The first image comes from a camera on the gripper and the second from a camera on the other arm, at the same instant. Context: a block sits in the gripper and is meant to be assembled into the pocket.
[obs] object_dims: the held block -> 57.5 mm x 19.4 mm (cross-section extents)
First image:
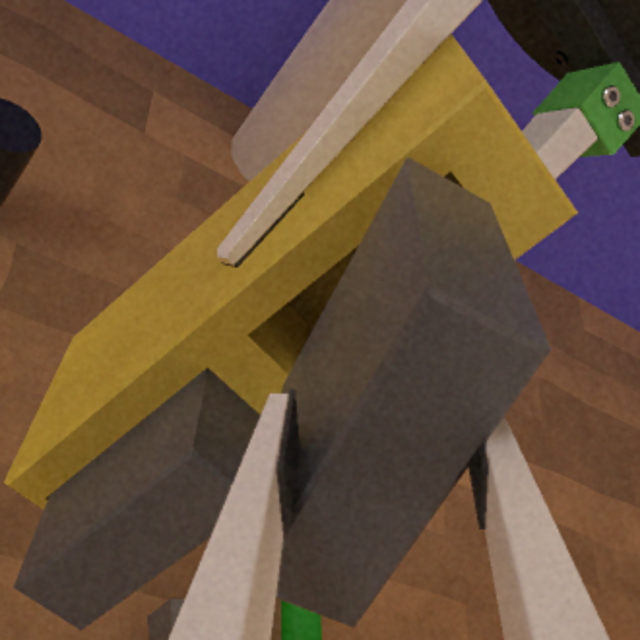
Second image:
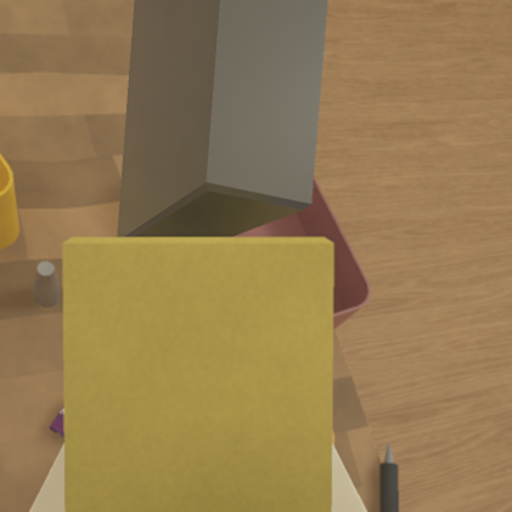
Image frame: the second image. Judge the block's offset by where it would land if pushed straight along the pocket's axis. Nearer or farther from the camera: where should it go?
farther
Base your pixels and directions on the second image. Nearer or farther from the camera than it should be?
nearer
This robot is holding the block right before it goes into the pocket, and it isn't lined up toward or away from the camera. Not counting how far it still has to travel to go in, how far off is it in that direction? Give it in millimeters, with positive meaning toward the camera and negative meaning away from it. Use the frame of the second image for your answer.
+2.3 mm
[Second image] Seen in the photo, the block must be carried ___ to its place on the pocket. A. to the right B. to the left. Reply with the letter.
B
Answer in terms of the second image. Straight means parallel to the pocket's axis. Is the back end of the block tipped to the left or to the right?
right
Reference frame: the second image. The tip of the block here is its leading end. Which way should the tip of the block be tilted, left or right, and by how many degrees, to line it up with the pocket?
Right, 4 degrees
